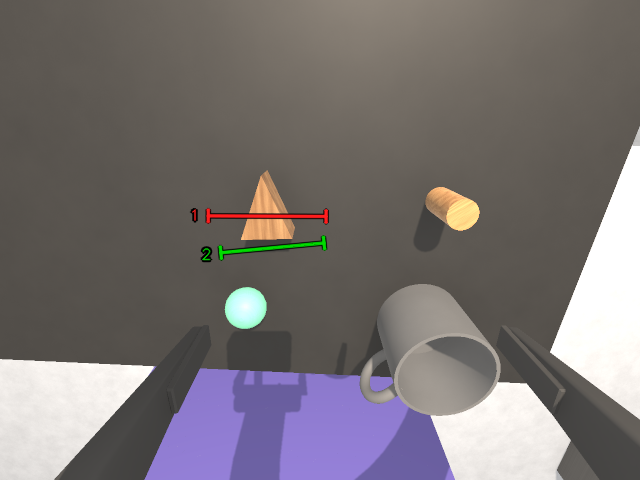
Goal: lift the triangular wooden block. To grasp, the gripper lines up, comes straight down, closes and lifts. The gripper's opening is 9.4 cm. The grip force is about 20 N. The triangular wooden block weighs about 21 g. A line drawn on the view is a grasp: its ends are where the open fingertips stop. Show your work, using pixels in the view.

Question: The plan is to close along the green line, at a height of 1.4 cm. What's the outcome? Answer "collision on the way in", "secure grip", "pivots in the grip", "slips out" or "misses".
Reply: Open fingertips: [220, 252] and [324, 242]
Way in: clear.
Between the pads: nothing. They close 0.9 cm to the side of it.
Answer: misses
